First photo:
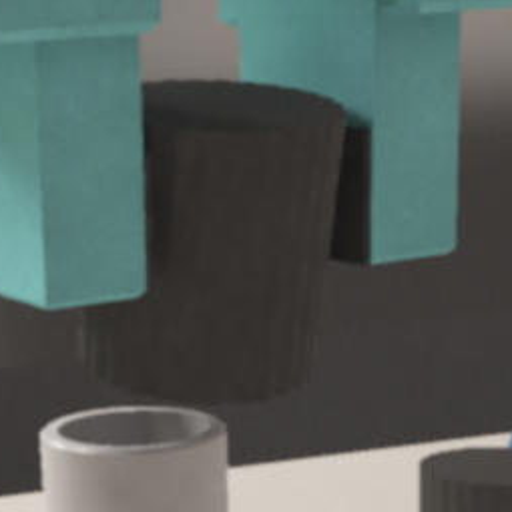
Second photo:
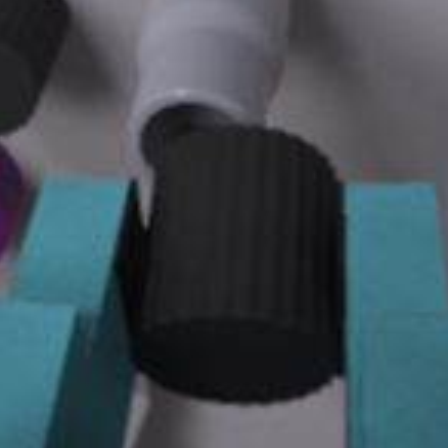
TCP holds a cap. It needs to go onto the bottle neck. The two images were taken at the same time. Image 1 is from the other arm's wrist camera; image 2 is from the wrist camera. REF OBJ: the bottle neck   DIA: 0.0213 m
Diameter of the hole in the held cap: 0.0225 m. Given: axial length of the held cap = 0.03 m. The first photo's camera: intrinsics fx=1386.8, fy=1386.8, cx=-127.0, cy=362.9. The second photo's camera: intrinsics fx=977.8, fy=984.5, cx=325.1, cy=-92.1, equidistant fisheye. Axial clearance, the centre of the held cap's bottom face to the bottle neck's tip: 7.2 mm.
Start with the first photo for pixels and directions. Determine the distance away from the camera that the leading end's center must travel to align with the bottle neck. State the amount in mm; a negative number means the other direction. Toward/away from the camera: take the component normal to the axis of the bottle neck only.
-4

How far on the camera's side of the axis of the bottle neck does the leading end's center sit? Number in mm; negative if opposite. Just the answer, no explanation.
-4

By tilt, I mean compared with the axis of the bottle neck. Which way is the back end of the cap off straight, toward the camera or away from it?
Toward the camera, by 11°.

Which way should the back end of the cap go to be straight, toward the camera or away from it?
Away from the camera, by 11°.

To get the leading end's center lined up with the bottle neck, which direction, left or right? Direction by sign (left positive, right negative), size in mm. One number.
7
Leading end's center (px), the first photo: (193, 357)
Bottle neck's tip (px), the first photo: (131, 427)
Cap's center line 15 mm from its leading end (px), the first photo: (204, 235)
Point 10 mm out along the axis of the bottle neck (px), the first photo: (127, 343)
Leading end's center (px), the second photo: (246, 182)
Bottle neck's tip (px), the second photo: (195, 147)
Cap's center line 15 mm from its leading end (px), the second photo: (240, 268)
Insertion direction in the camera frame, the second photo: [0.00, -0.42, 0.91]
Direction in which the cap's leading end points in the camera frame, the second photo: [0.00, -0.61, 0.79]
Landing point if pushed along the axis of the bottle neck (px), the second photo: (249, 151)
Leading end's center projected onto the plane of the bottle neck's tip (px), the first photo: (195, 417)
